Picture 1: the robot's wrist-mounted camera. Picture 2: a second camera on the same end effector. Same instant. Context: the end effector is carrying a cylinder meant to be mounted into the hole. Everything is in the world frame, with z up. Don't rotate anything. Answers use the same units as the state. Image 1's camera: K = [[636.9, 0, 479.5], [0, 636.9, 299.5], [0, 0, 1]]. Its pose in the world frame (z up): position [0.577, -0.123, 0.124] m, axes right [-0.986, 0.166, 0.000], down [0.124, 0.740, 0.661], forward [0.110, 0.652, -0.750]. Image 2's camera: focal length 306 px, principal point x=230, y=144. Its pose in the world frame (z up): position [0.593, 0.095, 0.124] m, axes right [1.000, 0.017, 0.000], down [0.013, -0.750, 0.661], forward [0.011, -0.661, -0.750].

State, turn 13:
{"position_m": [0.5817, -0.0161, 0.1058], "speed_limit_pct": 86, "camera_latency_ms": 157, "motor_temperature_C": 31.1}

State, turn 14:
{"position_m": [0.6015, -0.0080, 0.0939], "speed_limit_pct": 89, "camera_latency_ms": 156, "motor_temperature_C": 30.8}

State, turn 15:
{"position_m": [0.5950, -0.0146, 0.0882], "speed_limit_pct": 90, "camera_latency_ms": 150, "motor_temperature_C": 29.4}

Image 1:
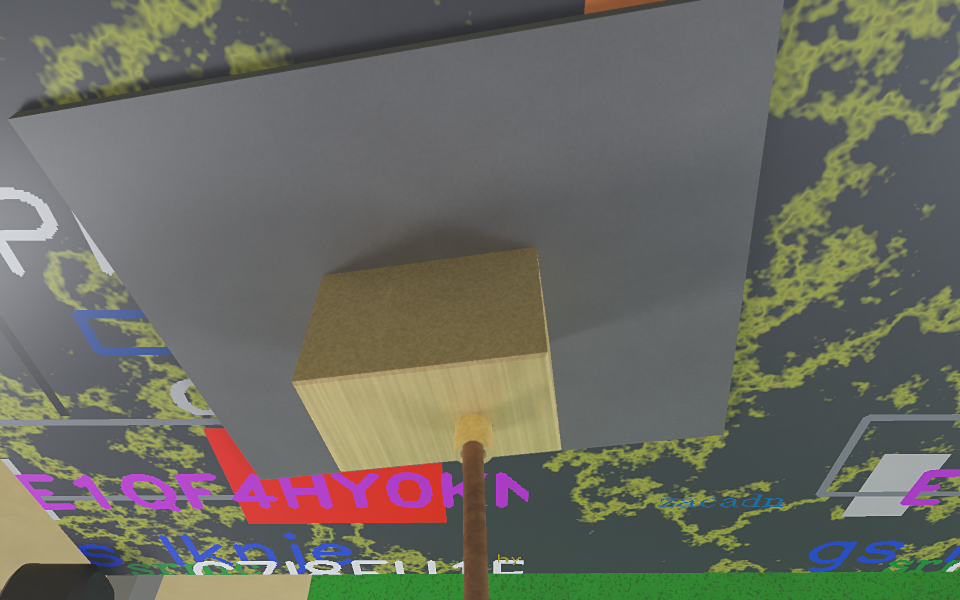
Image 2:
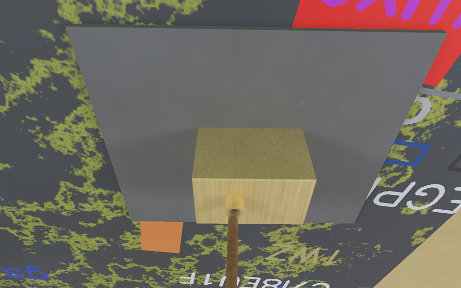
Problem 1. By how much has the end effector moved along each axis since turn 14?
[-0.0065, -0.0066, -0.0057]

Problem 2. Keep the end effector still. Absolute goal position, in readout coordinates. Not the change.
[0.5950, -0.0146, 0.0882]

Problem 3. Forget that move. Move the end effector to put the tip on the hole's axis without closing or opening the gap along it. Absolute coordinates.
[0.5955, -0.0111, 0.0882]
